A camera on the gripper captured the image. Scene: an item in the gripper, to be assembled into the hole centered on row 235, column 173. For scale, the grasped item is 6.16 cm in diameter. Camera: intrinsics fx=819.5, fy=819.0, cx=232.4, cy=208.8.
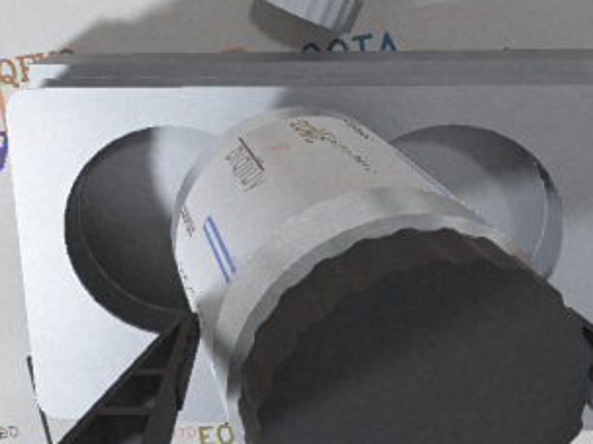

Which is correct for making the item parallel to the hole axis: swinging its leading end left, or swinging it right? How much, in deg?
Right, 16°
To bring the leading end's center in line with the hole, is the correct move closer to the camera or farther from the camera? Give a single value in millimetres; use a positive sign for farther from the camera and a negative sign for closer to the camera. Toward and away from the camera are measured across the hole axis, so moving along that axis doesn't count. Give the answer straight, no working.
+17.4
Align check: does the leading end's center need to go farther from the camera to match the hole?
Yes
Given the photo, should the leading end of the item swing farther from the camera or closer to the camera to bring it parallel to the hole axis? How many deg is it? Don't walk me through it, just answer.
0°
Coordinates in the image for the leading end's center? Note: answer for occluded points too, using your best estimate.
(289, 221)
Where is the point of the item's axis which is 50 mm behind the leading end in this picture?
(355, 315)
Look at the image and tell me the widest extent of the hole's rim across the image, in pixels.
225 px
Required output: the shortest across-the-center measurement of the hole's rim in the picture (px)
208 px
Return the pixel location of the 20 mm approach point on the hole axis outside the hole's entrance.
(162, 262)
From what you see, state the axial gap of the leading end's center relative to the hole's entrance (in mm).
15.8 mm
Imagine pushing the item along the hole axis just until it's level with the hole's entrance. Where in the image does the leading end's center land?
(289, 202)
